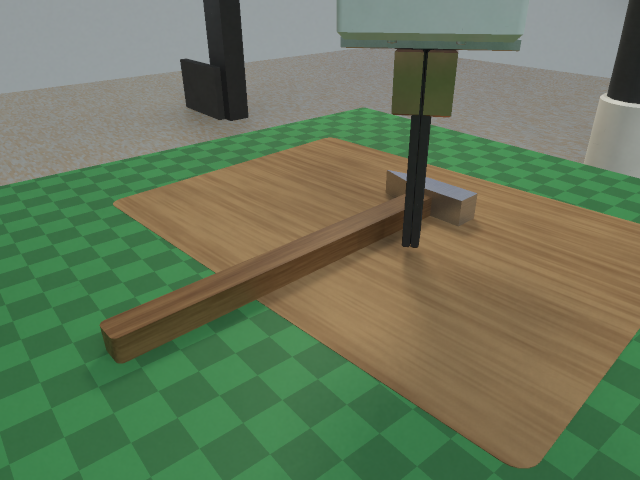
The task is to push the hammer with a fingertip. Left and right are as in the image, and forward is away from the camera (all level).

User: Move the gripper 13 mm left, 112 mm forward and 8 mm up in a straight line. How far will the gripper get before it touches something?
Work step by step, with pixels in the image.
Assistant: Path of the gripper's tip: (411, 240) to (375, 169)
Height above the table: 9 mm to 17 mm
After 19 mm, a finger hits the hammer at (398, 212).
Answer: About 19 mm
